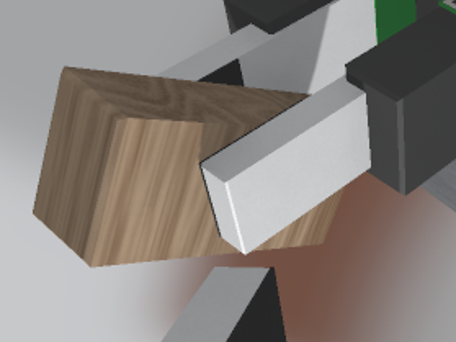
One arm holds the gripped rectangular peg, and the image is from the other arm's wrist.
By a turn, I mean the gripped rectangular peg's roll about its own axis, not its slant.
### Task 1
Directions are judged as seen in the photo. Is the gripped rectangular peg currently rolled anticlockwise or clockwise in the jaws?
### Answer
Clockwise

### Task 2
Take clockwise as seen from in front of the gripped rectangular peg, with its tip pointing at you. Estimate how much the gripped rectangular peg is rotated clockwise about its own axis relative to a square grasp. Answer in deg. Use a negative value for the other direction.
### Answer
3
